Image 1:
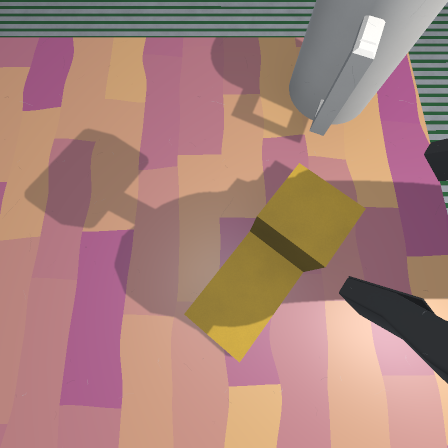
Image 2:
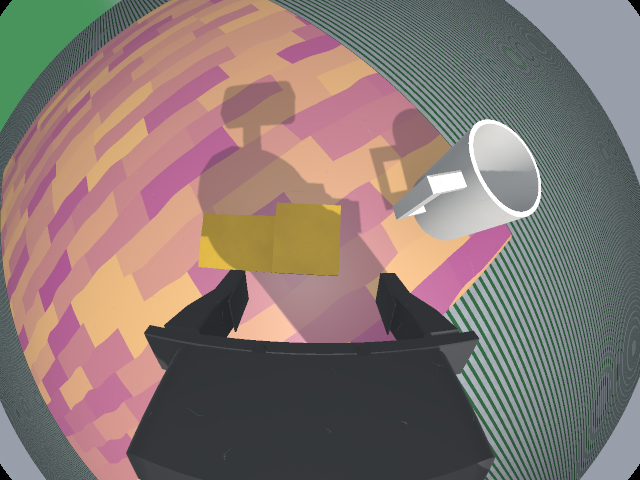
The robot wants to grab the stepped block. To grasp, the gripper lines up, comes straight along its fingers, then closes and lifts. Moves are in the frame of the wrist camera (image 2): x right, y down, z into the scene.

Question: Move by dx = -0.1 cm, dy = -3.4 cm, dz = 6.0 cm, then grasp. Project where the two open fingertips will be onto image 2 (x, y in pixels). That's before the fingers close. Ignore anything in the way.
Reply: [267, 228] and [358, 230]

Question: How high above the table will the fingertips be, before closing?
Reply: 3.0 cm

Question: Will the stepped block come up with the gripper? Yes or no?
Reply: Yes
